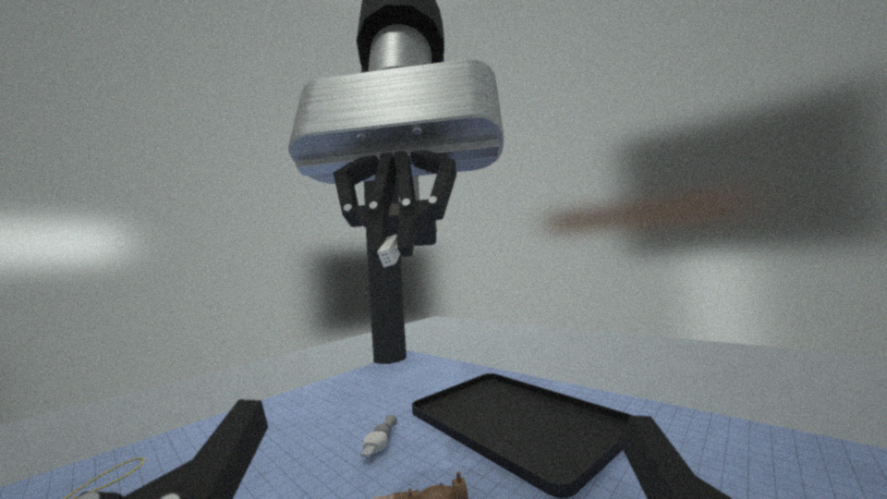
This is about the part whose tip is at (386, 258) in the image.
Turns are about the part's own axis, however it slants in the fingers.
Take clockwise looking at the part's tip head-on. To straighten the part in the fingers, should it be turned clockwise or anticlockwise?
Clockwise

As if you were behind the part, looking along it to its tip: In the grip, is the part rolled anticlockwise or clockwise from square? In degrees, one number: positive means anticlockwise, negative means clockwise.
-12

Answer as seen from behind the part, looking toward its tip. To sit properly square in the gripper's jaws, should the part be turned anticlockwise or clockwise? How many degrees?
Anticlockwise, 12°

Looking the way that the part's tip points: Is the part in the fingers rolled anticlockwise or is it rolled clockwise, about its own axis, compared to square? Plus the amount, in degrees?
Clockwise, 12°
